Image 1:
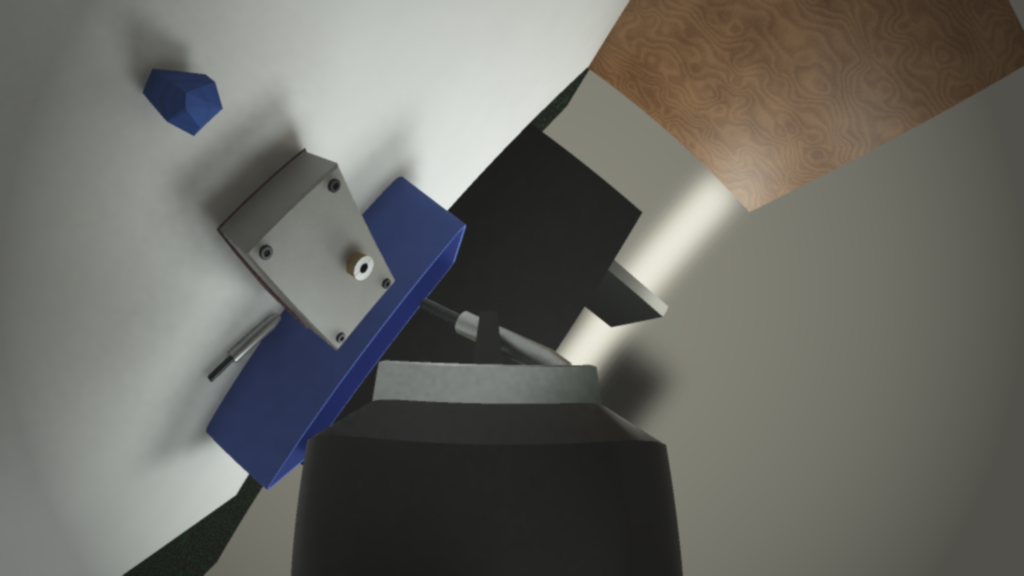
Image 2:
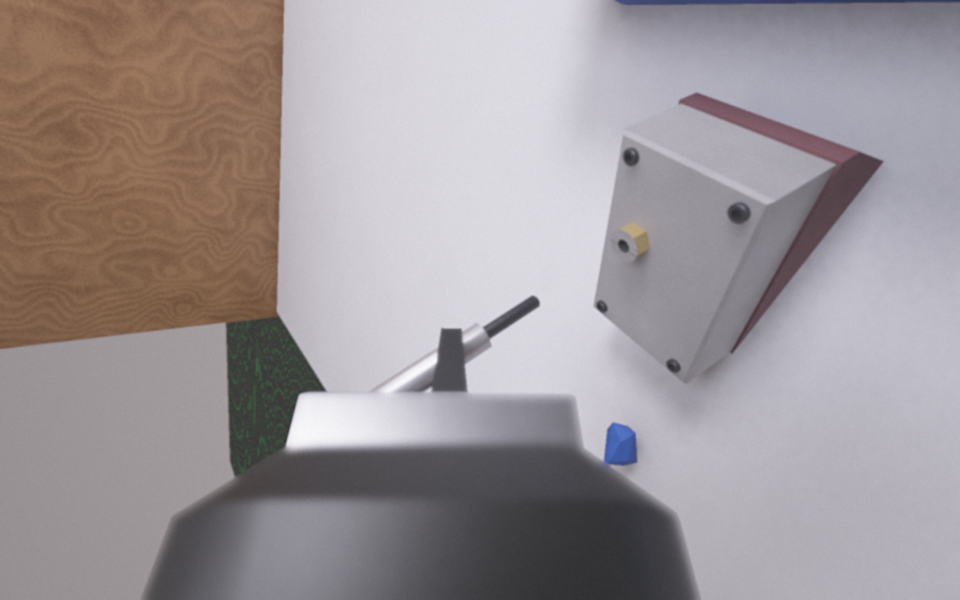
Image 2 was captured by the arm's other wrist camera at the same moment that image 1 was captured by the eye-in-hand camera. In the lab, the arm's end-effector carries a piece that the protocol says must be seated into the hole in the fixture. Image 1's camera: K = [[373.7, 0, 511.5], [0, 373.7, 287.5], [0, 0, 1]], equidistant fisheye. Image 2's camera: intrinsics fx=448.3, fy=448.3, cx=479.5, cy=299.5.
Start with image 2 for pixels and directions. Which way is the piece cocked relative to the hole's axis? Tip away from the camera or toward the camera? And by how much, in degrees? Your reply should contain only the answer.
Toward, 6 deg
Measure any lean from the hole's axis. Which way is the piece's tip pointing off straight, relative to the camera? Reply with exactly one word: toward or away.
toward
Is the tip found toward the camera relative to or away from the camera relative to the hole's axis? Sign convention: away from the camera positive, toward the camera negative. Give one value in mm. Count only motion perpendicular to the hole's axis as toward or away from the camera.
+1
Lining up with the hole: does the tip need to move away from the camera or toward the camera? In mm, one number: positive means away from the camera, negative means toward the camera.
-1
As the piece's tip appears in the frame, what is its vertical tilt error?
Tip tilted up
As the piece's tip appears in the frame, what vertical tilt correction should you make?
Tip tilted down
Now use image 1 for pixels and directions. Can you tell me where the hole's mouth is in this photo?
x=363, y=268
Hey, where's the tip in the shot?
x=422, y=303
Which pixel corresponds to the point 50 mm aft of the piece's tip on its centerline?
x=549, y=362
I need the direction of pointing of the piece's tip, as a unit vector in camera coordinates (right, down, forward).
[-0.84, -0.33, 0.42]
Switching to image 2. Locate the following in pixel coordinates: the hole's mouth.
x=623, y=246
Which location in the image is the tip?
x=537, y=299
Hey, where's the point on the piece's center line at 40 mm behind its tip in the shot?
x=412, y=381
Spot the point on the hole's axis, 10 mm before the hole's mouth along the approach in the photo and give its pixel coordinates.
x=598, y=259
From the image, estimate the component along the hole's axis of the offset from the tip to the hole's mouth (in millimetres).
33 mm
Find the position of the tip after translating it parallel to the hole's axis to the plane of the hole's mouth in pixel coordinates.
x=624, y=251
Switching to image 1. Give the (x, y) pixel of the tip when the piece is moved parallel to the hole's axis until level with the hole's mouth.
x=361, y=266
